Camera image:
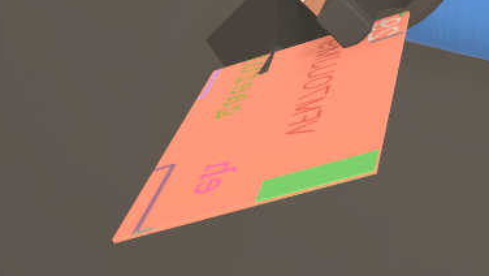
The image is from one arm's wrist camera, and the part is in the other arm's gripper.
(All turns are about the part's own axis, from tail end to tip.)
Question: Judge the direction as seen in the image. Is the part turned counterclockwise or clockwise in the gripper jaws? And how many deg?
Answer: 26° clockwise
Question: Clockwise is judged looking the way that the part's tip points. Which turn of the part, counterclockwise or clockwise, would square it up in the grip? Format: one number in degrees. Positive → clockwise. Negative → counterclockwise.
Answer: 26
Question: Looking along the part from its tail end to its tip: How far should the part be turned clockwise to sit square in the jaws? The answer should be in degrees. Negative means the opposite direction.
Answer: 26
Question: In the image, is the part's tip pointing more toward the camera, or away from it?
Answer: Toward
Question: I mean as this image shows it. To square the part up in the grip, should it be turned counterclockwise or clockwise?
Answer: Counterclockwise
